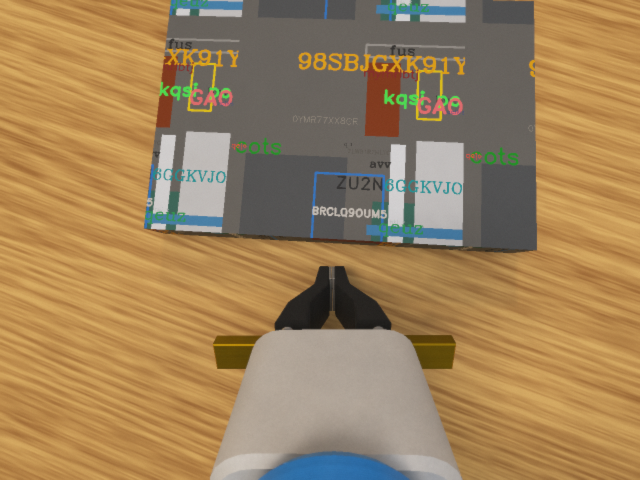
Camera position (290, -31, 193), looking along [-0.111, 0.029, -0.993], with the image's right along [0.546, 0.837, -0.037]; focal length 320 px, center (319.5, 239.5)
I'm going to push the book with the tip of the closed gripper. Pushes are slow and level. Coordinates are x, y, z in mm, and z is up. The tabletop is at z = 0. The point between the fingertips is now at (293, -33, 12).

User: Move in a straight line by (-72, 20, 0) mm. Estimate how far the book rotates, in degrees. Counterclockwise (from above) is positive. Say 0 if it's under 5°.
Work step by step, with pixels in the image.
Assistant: The push goes from (331, 282) to (293, 159).
In the image, it goes mostly up.
The center of mass is at (341, 122).
The push's line passes left of the center of mass.
Pushing up, left of the center of mass, turns it clockwise.
Answer: -17
